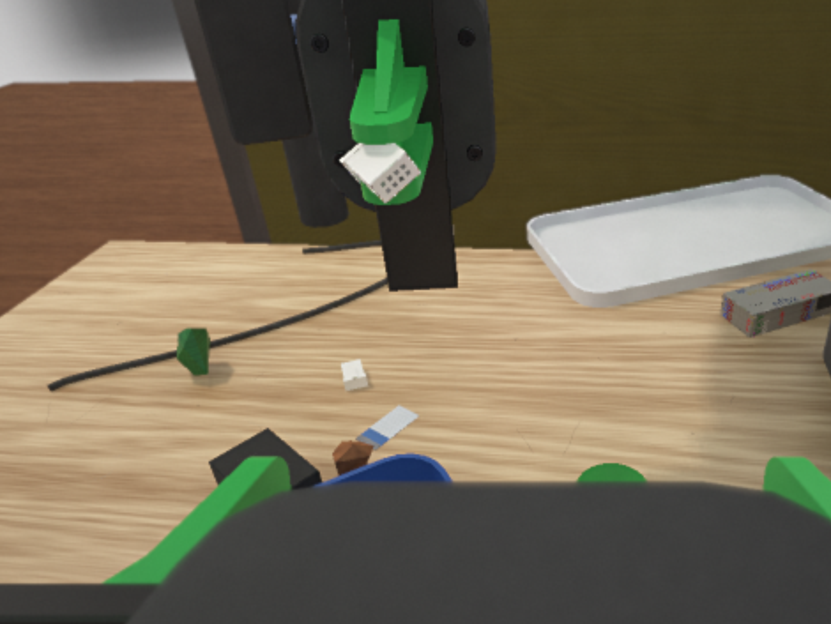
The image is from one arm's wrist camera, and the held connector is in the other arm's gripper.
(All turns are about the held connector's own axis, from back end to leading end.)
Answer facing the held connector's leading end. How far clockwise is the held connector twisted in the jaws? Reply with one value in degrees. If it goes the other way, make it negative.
-30

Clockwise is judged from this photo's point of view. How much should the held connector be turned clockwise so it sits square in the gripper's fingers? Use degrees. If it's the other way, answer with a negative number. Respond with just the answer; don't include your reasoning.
+30
